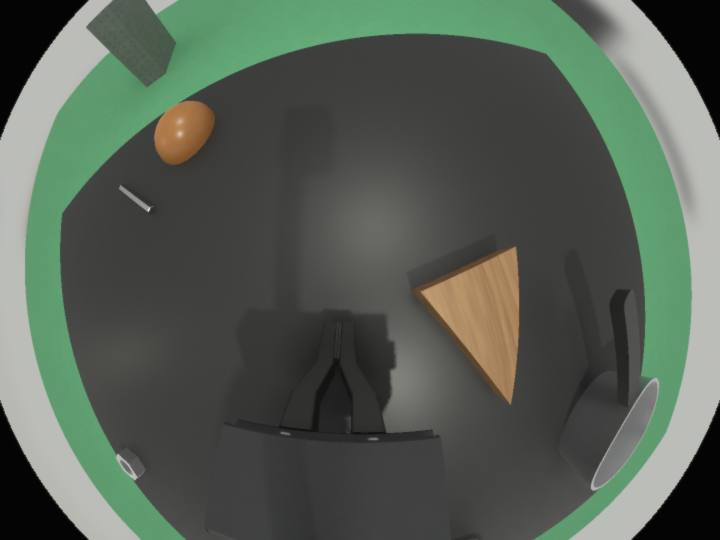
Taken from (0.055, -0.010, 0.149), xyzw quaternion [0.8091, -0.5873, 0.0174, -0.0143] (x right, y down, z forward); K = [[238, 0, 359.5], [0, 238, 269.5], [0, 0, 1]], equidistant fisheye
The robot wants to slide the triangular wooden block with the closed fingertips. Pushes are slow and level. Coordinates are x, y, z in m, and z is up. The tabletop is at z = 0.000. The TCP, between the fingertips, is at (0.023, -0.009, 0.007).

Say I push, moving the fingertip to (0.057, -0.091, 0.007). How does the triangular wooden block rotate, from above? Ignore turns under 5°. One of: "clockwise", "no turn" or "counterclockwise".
clockwise

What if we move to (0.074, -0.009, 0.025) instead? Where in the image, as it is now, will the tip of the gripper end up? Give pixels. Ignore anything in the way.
(367, 245)

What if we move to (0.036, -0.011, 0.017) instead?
(348, 312)

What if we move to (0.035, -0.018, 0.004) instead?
(359, 314)
